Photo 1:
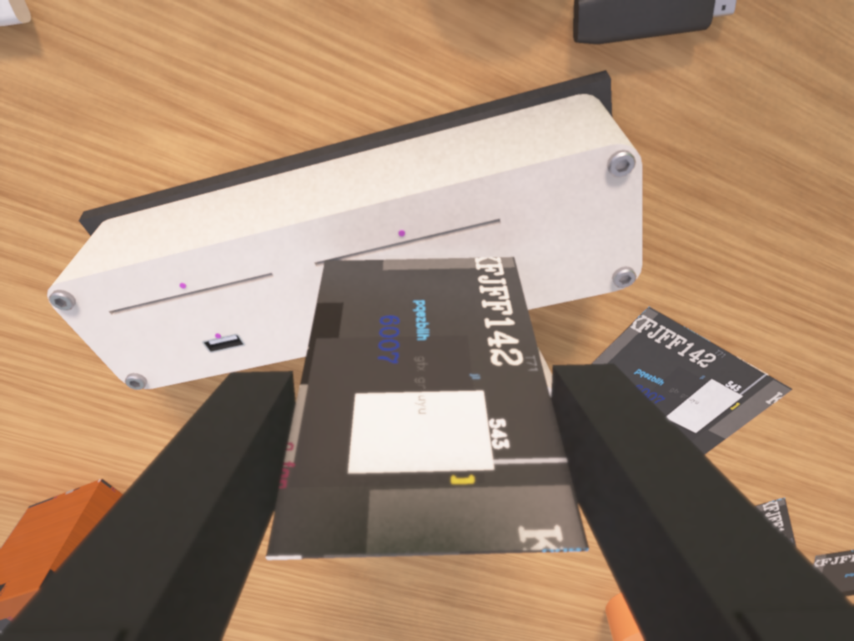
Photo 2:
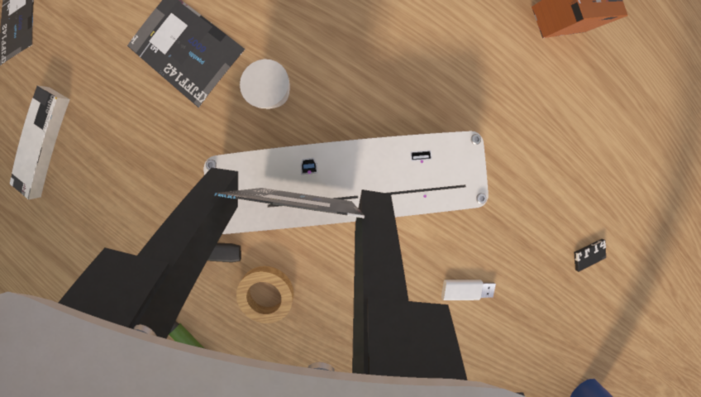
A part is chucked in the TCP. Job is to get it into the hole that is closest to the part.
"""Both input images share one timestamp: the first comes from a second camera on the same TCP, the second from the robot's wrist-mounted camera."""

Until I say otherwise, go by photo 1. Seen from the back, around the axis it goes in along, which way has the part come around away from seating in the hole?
Clockwise

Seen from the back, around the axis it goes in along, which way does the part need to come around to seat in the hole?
Counterclockwise

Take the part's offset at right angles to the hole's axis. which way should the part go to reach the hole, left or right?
left

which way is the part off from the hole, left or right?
right

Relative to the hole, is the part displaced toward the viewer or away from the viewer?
Away from the viewer

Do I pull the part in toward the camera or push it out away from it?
Pull it in toward the camera, 3.4 mm.
